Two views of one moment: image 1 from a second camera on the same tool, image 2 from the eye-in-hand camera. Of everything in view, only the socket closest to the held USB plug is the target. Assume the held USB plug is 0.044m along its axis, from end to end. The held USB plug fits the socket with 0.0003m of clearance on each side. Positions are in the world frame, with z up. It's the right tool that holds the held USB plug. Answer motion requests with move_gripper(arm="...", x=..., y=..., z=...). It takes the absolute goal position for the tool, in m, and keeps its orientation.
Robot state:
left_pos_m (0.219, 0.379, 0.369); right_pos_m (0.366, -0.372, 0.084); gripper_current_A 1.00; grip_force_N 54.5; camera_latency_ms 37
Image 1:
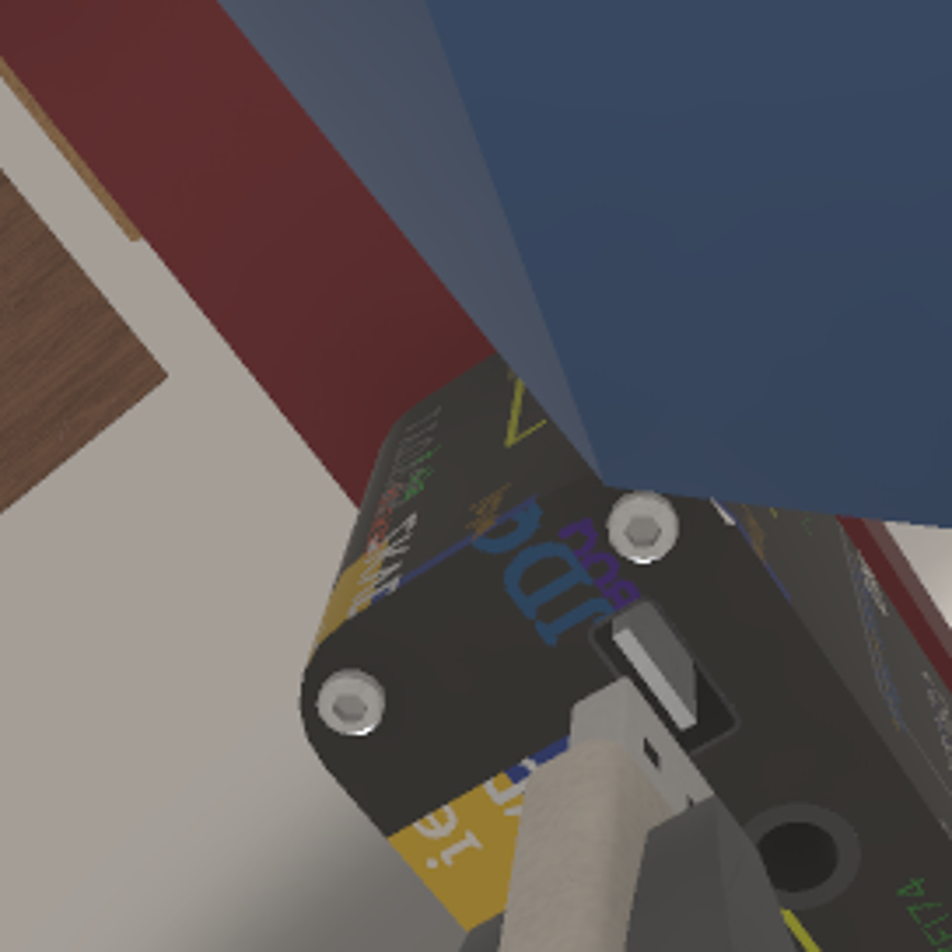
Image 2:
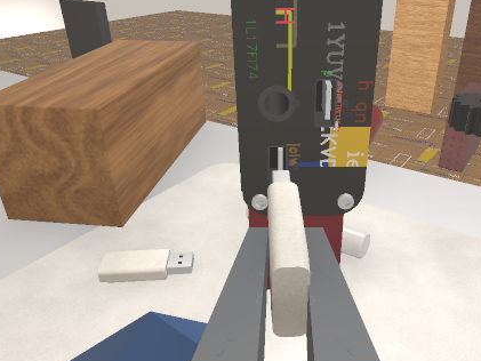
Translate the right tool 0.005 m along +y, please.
move_gripper(arm="right", x=0.366, y=-0.367, z=0.084)
